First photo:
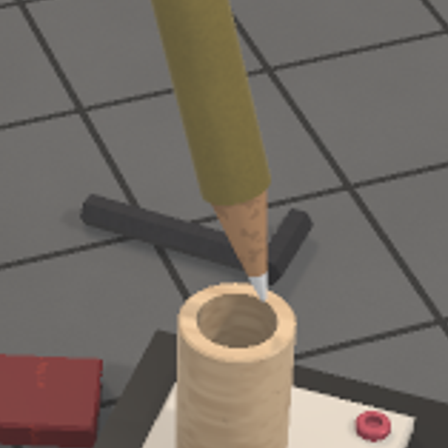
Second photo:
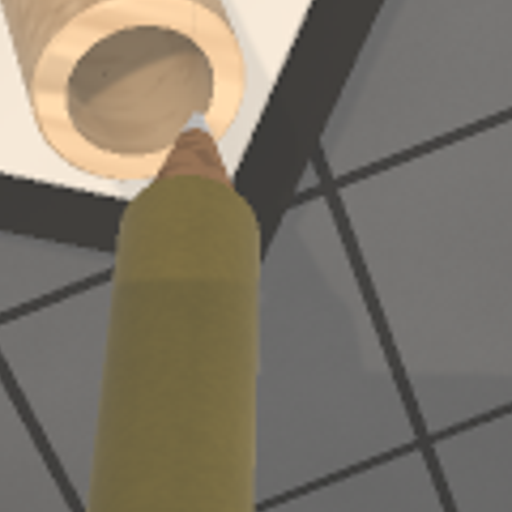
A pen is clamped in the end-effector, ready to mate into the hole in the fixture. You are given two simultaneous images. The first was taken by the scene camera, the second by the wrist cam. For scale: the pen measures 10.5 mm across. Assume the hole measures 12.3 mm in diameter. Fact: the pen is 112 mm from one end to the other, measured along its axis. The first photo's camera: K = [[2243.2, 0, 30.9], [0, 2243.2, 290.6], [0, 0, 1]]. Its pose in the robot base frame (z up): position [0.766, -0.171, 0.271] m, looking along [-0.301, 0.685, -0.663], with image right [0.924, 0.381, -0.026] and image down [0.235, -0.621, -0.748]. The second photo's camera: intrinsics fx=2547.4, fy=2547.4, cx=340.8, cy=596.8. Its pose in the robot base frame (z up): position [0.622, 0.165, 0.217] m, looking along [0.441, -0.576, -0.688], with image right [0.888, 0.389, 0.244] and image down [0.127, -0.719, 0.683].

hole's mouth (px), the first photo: (237, 320)
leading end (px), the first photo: (263, 298)
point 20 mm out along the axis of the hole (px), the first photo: (241, 218)
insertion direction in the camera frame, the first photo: [0.03, 0.75, 0.66]
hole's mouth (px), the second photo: (140, 91)
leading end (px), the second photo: (197, 118)
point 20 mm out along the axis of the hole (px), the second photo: (190, 236)
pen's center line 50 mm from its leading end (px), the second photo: (174, 459)
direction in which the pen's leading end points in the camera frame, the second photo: [-0.01, -0.59, 0.81]
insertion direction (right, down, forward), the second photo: [-0.24, -0.68, 0.69]
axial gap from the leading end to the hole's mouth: 4 mm
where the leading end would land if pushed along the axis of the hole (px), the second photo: (186, 88)
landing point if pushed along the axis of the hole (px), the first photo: (262, 320)

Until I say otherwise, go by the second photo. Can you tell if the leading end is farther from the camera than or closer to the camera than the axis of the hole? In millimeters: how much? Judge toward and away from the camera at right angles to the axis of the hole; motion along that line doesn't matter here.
farther, 1 mm

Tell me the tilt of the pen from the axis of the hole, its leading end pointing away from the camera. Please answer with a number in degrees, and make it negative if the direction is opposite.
11.6

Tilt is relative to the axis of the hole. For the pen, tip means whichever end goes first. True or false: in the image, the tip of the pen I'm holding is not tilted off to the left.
True
